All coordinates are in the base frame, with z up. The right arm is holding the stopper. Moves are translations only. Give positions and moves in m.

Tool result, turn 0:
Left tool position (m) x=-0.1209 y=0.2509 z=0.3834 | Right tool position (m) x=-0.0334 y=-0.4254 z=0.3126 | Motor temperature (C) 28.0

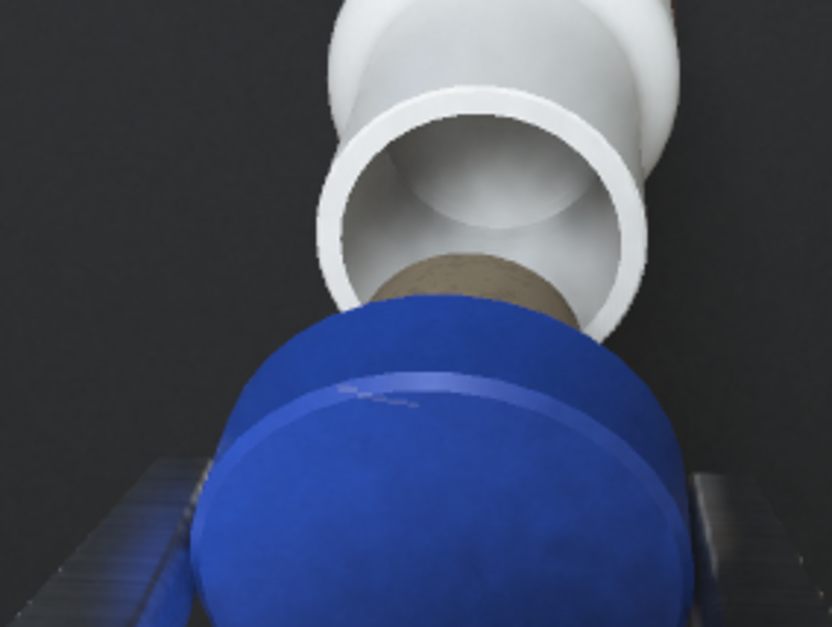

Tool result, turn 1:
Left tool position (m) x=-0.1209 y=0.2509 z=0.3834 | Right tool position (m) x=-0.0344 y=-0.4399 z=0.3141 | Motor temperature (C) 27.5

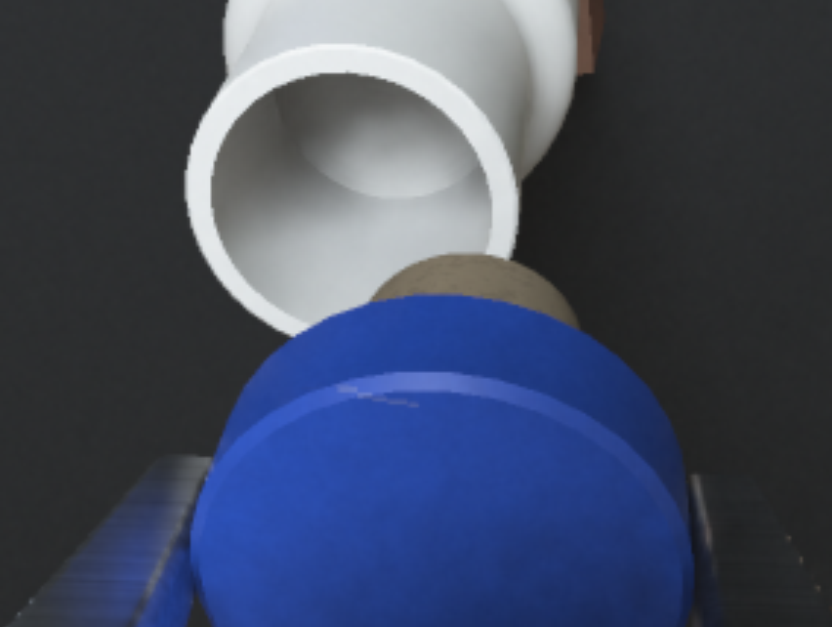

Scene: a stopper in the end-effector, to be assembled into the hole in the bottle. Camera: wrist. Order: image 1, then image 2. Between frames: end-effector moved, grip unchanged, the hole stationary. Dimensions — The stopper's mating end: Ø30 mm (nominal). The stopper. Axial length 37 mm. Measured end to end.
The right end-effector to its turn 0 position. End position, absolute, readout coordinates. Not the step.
x=-0.0334 y=-0.4254 z=0.3126

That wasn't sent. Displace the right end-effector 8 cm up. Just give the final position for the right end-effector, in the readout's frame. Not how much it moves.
x=-0.0344 y=-0.4399 z=0.3941
